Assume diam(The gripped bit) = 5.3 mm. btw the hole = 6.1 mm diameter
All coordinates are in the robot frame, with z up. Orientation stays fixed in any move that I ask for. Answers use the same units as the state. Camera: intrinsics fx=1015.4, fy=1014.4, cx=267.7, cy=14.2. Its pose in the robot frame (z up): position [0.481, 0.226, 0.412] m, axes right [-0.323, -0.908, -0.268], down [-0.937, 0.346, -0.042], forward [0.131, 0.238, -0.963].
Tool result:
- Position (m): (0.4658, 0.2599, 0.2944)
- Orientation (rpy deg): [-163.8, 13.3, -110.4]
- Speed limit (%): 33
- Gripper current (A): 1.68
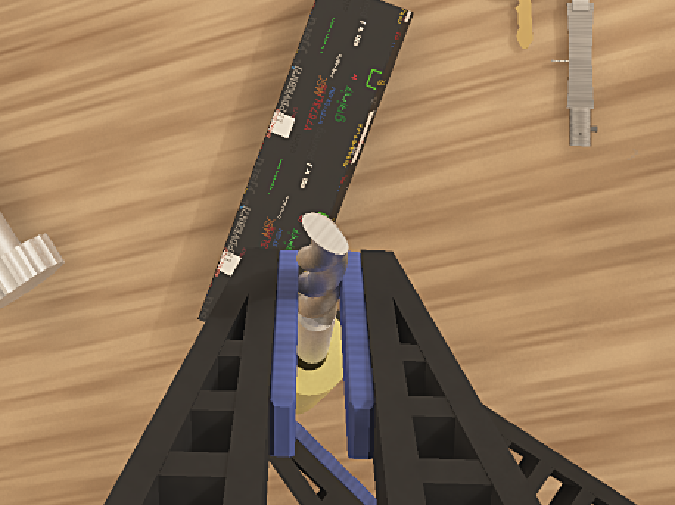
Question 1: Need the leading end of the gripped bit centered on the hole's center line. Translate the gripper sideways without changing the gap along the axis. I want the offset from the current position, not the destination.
(0.0000, 0.0001, 0.0000)
